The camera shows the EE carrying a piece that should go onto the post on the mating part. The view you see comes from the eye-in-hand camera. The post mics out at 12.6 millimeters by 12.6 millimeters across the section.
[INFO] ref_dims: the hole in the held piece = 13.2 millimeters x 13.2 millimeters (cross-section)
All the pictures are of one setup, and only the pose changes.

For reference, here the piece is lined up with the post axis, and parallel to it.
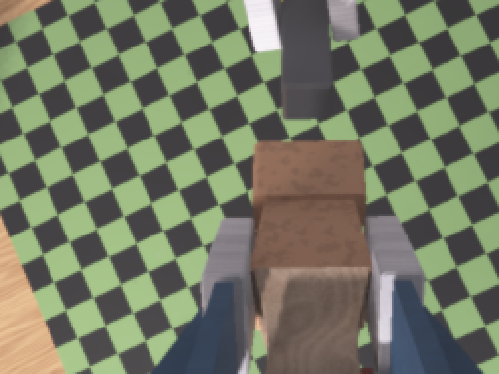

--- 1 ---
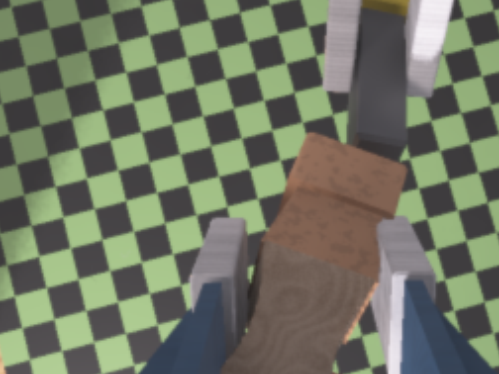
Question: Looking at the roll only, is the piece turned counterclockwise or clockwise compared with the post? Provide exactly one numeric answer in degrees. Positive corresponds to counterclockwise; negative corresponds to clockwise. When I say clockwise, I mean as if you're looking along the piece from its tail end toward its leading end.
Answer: -1.1

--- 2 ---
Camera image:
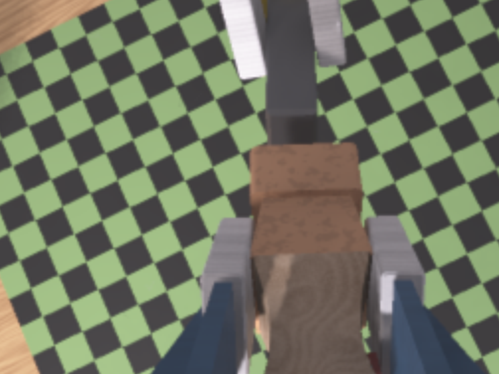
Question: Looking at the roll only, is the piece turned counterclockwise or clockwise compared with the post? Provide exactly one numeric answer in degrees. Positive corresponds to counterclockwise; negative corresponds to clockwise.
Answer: 0.0

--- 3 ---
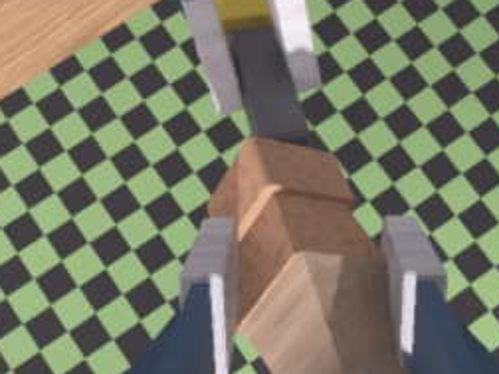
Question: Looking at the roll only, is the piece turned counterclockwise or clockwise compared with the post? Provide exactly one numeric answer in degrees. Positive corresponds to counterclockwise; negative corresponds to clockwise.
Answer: -30.6

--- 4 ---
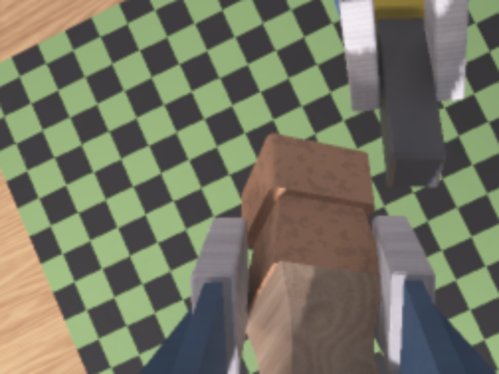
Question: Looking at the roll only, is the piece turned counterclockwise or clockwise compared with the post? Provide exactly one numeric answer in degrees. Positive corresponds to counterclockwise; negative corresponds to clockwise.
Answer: -19.5

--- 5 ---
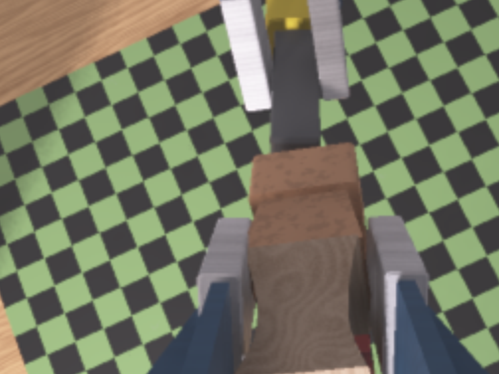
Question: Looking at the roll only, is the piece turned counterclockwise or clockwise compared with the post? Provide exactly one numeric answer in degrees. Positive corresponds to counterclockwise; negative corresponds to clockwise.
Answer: 9.5
